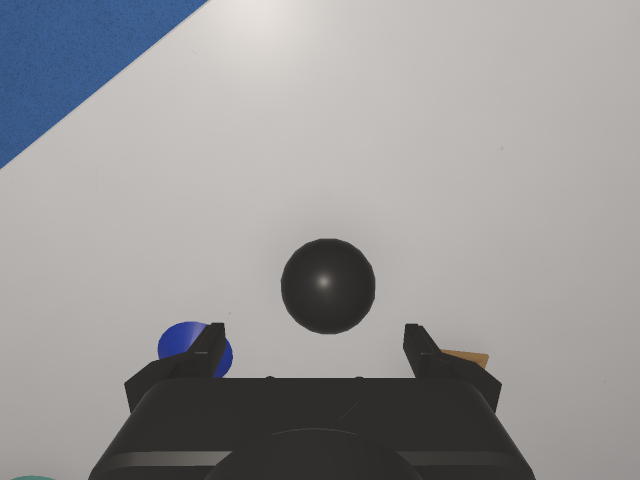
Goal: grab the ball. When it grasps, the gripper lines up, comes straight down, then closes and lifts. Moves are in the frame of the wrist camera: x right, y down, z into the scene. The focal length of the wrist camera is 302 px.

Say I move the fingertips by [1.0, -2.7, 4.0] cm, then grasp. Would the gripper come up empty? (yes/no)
no

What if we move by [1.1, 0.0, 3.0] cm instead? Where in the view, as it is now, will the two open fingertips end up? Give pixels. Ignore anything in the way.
[256, 320] and [406, 321]

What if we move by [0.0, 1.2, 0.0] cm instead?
[225, 356] and [403, 357]
